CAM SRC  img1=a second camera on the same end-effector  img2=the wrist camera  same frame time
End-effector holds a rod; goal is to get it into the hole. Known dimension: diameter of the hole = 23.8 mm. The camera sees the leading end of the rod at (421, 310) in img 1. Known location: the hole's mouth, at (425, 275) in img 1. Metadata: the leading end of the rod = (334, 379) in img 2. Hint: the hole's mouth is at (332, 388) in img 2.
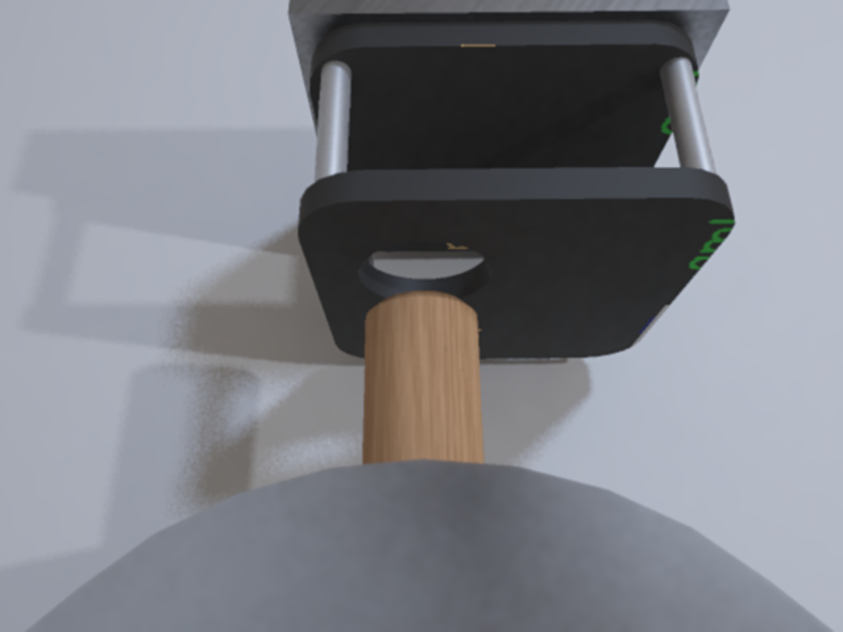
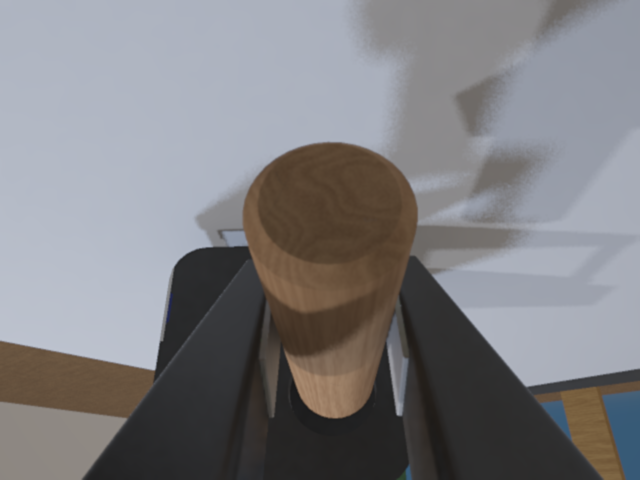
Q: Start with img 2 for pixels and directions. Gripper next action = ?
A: It's lined up and straight, so guide it straight in.
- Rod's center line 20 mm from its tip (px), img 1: (422, 420)
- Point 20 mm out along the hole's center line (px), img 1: (426, 381)
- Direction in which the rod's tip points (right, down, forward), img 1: [-0.01, -0.91, 0.40]
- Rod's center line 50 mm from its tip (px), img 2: (332, 310)
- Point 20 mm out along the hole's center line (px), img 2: (331, 370)
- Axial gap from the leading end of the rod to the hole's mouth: 6.4 mm
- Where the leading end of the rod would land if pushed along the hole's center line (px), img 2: (334, 384)
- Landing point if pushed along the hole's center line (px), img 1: (421, 278)
